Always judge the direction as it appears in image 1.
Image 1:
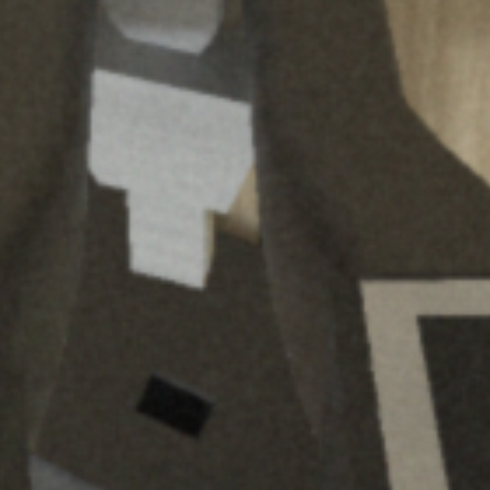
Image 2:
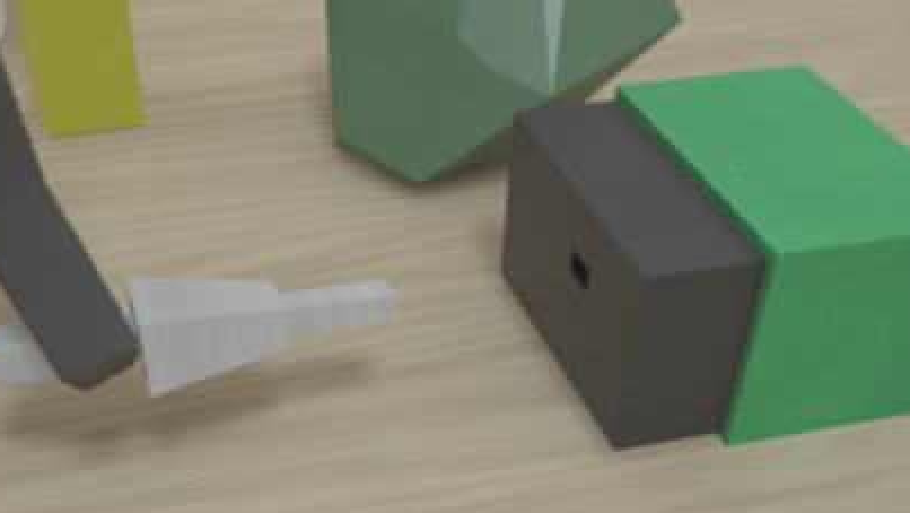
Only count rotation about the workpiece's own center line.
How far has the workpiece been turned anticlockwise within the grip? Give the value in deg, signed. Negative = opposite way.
-16
